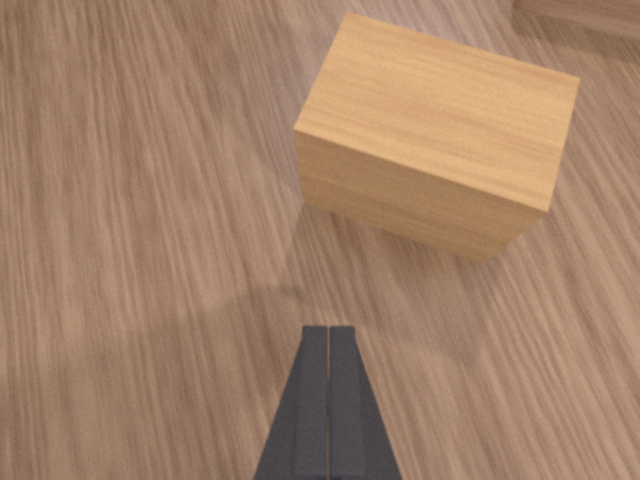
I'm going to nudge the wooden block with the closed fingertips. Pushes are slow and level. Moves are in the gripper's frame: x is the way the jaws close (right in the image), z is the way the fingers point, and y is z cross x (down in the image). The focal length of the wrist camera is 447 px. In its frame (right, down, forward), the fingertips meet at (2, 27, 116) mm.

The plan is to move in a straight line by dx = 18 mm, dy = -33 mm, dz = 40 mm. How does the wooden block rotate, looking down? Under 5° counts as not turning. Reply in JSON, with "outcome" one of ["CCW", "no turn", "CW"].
{"outcome": "CW"}

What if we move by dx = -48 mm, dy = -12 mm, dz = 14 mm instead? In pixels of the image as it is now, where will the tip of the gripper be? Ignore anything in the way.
(154, 272)
